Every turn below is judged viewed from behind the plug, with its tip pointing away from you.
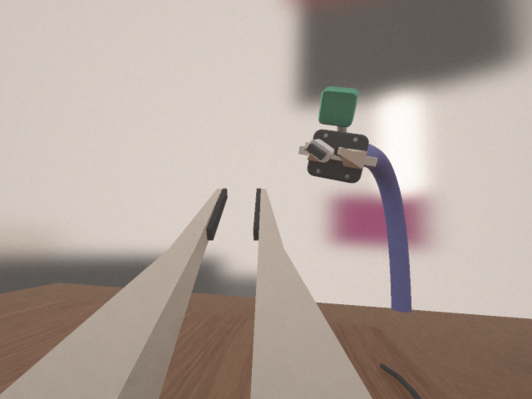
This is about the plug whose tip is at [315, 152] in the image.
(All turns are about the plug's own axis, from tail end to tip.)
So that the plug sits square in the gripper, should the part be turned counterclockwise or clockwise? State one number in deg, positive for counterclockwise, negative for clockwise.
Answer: -26
